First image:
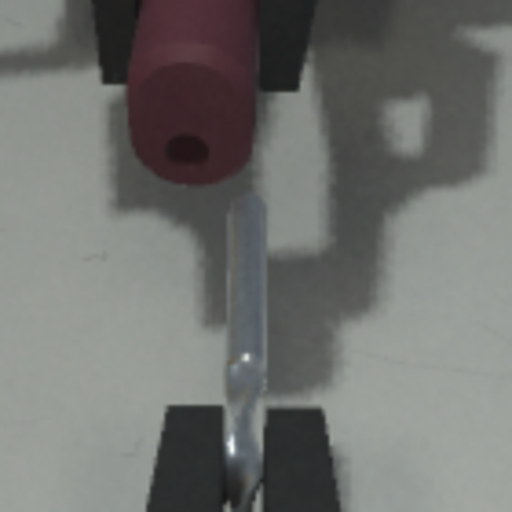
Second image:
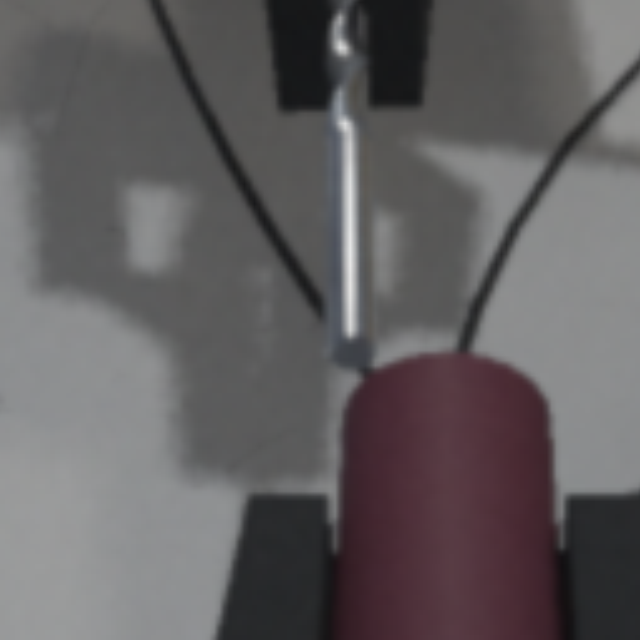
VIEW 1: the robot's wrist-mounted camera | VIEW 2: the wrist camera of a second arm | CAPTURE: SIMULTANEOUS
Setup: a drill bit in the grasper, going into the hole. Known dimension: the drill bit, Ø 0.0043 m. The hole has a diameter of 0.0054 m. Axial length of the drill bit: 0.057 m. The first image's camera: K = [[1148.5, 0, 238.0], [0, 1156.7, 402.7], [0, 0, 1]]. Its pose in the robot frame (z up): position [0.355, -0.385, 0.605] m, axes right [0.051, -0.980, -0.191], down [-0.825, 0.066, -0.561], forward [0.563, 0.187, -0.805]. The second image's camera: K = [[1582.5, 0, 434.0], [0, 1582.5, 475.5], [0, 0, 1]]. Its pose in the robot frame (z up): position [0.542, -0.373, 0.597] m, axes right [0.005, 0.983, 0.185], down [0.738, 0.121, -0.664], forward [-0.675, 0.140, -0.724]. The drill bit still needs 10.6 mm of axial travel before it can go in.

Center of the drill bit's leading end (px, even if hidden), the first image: (248, 205)
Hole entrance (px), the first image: (187, 151)
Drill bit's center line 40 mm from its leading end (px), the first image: (243, 489)
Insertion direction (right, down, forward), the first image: [0.06, -0.80, 0.60]
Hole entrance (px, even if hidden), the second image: (452, 470)
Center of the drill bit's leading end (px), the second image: (351, 356)
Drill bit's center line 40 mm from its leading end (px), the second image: (347, 42)
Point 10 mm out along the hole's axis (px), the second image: (452, 376)
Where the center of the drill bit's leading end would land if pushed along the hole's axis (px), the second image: (346, 456)
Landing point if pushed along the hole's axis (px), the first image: (252, 143)

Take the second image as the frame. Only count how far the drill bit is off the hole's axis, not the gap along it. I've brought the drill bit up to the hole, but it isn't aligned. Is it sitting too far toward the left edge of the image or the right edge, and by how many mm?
The left edge, 8 mm

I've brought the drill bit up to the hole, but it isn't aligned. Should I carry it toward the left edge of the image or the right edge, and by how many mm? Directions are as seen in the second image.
The right edge, 8 mm

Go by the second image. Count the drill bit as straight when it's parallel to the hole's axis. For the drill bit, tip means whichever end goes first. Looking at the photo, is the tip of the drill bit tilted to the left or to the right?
To the right.

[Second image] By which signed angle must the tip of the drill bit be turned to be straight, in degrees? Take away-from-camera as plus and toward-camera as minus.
-3°

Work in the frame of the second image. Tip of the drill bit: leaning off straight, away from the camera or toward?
Away

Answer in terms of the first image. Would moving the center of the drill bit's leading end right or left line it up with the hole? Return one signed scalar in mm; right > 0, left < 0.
-8

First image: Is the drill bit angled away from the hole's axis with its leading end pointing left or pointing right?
Left

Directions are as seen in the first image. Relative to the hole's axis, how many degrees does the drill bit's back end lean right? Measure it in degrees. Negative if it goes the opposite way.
2
